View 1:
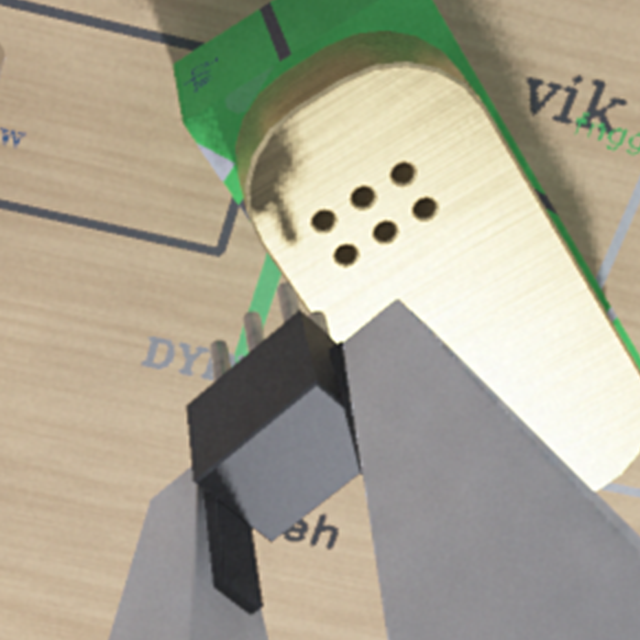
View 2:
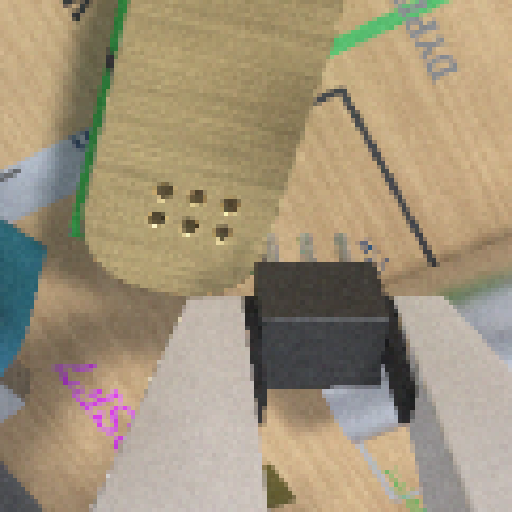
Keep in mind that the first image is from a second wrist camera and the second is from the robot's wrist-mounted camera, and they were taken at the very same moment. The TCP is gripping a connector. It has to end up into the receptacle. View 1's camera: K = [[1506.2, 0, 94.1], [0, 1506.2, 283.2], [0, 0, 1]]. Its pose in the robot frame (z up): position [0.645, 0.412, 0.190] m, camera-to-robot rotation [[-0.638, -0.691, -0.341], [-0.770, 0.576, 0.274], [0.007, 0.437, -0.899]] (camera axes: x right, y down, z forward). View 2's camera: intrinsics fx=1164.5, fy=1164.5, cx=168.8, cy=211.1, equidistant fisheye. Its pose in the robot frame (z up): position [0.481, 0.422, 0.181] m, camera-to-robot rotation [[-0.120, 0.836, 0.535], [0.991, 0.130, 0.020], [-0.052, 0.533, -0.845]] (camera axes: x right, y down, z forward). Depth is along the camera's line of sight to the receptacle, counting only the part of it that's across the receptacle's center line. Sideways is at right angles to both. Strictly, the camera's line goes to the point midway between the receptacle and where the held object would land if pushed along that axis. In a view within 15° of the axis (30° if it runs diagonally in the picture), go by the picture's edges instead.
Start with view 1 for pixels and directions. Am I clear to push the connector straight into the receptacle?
Not yet. Tilt the connector's back end 4 degrees nearer to the camera, pivoting on its tip. Twist it 13 degrees clockwise, as seen from its back end. Shift the connector 15.2 mm to the right and 5.9 mm nearer to the camera. Then push it straight in.
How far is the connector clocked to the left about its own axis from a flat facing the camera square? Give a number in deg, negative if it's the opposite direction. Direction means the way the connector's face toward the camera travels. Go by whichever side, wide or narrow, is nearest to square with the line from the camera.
34
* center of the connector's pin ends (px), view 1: (267, 332)
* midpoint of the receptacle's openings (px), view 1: (374, 215)
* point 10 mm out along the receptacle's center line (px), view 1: (391, 252)
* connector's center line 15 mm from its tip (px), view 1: (282, 409)
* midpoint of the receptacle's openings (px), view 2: (193, 213)
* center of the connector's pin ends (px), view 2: (304, 252)
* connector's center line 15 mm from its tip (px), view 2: (315, 312)
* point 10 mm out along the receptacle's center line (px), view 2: (191, 250)
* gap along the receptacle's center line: 7.5 mm
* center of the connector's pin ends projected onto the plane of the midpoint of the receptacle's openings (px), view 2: (302, 224)
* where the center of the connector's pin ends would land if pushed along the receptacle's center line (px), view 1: (260, 301)
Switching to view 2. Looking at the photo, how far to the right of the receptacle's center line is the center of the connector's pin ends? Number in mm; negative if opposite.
16.2
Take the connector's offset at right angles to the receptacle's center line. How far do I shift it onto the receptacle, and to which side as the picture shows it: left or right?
16.2 mm to the left
